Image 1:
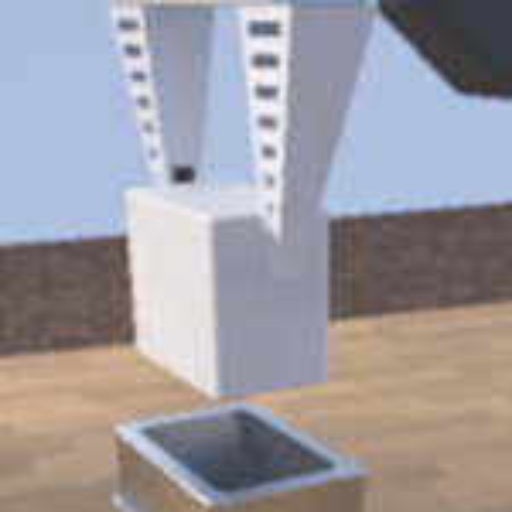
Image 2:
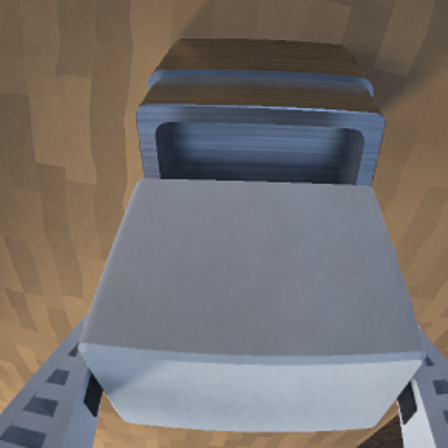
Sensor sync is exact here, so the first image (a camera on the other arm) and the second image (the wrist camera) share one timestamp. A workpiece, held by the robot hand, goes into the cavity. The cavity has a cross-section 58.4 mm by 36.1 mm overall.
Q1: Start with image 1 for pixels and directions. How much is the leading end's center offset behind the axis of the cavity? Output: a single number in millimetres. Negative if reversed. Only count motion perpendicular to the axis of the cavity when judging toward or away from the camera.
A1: 1.0
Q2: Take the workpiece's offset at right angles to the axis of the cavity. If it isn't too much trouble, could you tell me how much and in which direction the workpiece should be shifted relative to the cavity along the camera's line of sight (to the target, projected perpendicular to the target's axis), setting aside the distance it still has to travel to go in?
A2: 1.0 mm toward the camera
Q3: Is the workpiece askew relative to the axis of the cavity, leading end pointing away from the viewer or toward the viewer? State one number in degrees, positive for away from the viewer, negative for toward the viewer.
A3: 0
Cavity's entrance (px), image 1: [233, 447]
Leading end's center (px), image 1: [228, 366]
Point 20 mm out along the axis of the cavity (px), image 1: [230, 378]
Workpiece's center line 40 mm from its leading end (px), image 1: [222, 215]
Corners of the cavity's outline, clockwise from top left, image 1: [133, 428], [243, 407], [342, 467], [220, 495]
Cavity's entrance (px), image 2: [258, 179]
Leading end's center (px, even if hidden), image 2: [253, 232]
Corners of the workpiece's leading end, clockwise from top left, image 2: [140, 179], [370, 186], [346, 274], [157, 269]
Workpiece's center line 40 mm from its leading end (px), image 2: [251, 381]
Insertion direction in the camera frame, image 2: [0.01, -0.62, 0.78]
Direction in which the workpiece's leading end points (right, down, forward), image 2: [0.01, -0.62, 0.78]
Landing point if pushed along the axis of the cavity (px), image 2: [254, 178]
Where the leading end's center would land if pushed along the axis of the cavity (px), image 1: [231, 446]
